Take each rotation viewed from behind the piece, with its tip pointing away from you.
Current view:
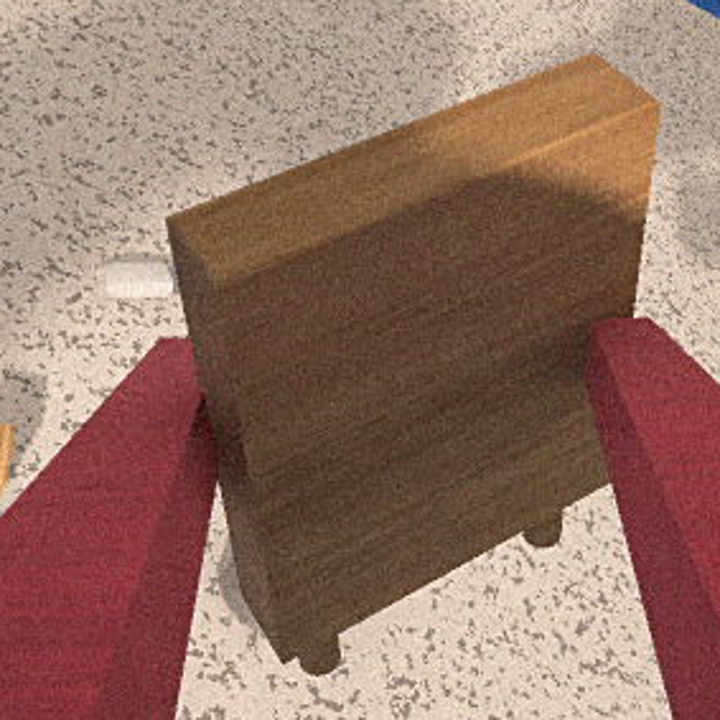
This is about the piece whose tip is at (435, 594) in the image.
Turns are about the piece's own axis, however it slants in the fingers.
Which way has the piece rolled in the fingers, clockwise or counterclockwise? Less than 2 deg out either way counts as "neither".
Counterclockwise

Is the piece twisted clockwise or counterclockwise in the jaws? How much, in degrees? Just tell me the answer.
Counterclockwise, 29.6 deg
